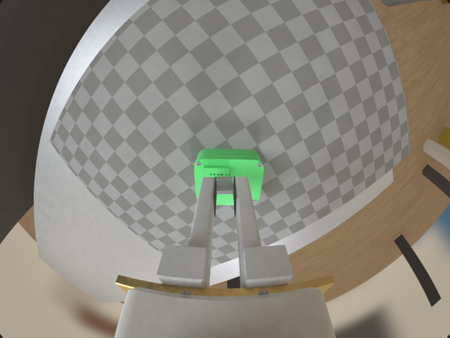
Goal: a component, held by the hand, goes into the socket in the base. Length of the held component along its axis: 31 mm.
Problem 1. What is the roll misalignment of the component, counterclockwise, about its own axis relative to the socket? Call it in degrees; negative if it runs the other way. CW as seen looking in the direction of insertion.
1

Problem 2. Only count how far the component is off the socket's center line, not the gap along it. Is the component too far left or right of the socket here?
right

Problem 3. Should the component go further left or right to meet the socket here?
left

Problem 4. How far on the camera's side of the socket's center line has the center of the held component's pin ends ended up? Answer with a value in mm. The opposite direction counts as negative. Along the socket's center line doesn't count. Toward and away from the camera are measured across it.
1.6

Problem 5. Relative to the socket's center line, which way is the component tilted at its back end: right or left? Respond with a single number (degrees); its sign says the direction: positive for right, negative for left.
2
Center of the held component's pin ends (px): x=224, y=174
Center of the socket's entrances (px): x=216, y=174
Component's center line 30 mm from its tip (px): x=225, y=191
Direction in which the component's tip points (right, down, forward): [-0.03, -0.48, 0.88]
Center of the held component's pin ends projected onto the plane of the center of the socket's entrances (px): x=224, y=173
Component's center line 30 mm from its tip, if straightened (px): x=224, y=191
